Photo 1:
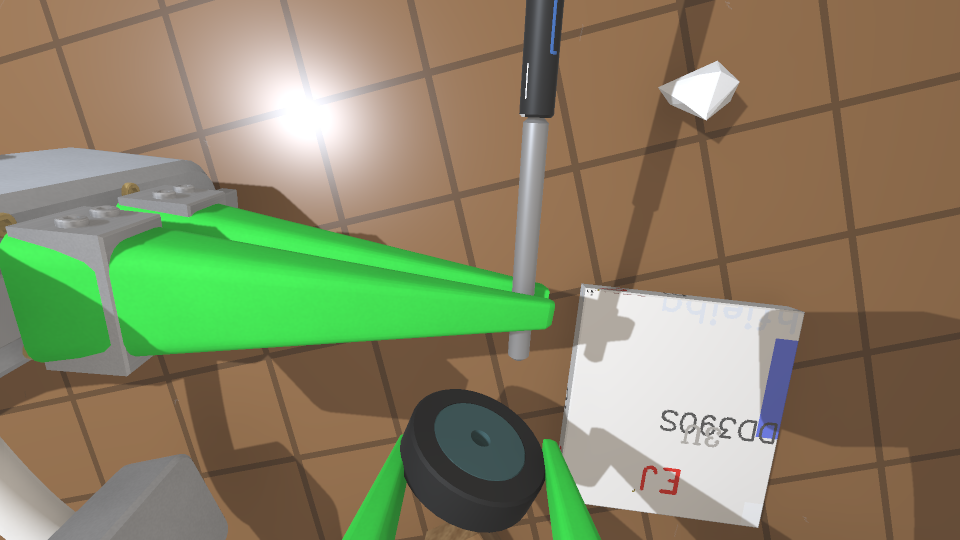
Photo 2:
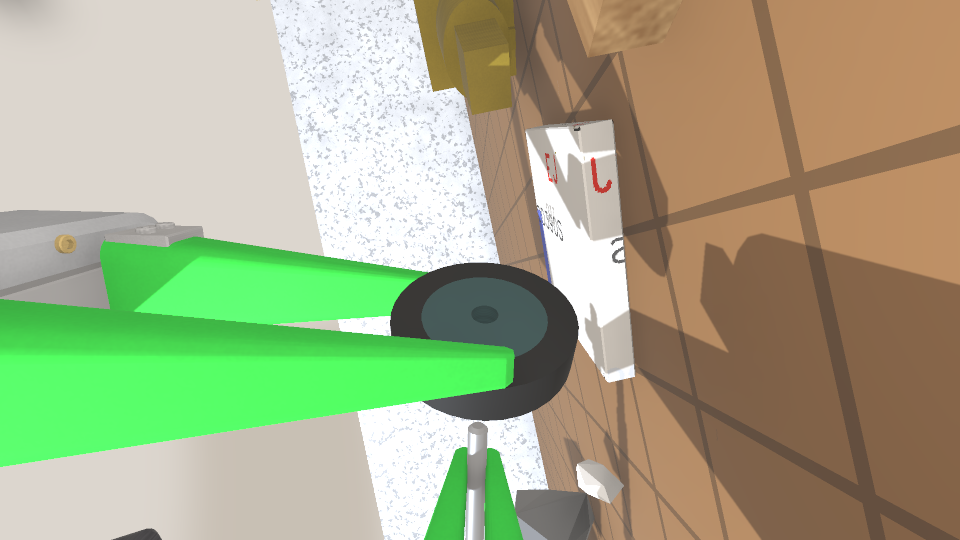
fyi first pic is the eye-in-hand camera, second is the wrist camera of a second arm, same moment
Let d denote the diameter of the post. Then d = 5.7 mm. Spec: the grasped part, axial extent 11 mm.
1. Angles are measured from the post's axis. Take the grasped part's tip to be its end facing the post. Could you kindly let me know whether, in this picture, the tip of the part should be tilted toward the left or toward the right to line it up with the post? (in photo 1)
The tip should be tilted toward the left.
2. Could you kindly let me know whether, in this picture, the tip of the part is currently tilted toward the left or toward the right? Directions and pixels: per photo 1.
The tip is tilted toward the right.
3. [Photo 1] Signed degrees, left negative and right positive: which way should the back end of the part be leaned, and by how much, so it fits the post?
+20°
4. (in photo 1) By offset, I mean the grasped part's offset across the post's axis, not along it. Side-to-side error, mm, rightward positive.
-9.2 mm
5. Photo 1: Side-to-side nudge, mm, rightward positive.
9.2 mm
